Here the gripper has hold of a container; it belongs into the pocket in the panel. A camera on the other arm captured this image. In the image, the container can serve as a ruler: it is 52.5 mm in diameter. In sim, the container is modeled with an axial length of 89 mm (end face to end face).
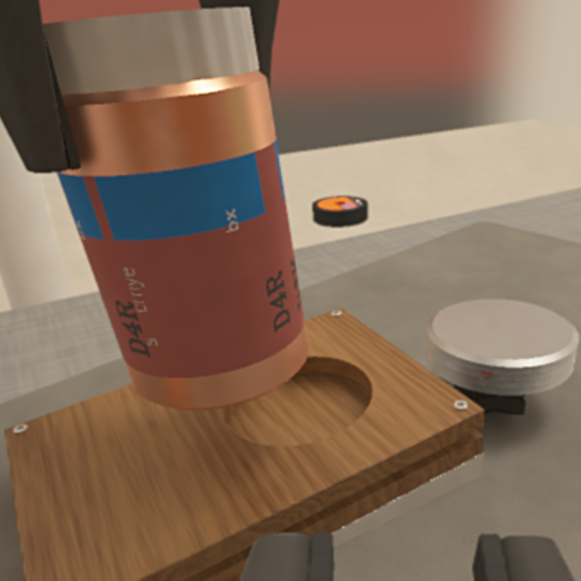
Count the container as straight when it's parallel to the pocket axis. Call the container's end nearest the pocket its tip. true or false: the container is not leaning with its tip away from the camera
true
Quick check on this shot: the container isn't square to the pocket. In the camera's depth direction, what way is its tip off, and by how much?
Toward the camera, 3°
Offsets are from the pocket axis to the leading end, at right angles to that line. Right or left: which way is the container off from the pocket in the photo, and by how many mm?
Left, 21.0 mm
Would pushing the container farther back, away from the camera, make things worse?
No
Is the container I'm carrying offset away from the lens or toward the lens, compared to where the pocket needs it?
It's offset toward the lens.
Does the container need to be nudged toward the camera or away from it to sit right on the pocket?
Away from it
